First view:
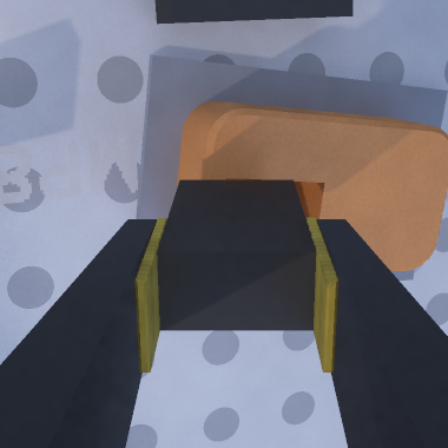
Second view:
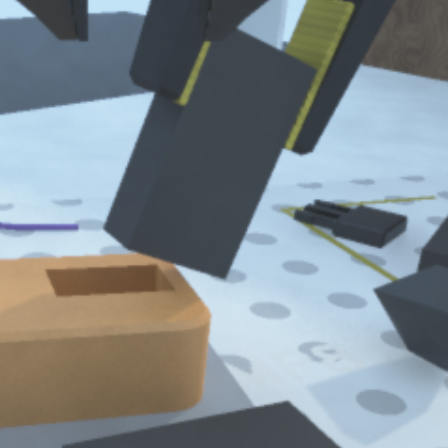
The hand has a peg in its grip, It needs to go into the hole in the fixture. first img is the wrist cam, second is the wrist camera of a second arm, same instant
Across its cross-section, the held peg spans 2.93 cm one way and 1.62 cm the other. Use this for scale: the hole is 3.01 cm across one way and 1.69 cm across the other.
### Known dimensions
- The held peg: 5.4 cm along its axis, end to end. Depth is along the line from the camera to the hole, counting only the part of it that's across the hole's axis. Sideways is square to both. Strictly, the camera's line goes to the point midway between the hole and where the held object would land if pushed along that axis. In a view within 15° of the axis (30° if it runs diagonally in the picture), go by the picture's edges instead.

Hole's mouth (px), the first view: (272, 210)
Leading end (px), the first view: (236, 209)
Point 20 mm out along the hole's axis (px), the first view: (305, 228)
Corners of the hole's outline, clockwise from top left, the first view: (225, 177), (324, 182), (316, 240), (219, 238)
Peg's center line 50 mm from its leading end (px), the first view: (236, 284)
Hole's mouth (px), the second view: (109, 279)
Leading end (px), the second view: (164, 254)
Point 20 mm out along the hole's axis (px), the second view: (112, 202)
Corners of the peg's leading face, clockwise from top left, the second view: (102, 229), (196, 258), (225, 280), (127, 249)
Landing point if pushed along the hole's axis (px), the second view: (162, 279)
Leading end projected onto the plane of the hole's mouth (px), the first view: (227, 204)
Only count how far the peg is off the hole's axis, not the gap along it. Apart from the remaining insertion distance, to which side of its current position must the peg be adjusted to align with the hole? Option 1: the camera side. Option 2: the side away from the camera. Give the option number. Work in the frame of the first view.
2
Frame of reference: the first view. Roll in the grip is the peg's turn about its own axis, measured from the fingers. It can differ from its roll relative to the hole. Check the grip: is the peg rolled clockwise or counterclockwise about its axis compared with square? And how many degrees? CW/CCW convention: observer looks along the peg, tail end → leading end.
0 degrees
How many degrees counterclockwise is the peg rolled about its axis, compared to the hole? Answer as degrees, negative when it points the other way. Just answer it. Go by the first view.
+8
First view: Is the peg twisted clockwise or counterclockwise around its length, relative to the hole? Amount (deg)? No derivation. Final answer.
Counterclockwise, 8 degrees
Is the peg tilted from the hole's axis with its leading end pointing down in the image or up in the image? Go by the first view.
Up
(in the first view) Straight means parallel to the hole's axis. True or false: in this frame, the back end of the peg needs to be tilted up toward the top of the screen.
True
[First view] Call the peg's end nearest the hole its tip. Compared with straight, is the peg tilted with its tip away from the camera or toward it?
It's tilted with its tip away from the camera.
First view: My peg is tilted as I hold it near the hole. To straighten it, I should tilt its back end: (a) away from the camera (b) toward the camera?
a
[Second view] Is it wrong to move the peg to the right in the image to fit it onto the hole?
Yes
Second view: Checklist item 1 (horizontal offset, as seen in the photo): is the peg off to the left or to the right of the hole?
Right
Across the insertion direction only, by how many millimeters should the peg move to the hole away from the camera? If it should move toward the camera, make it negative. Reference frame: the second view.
-3 mm
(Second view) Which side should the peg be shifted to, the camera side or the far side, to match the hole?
The camera side, 3 mm.
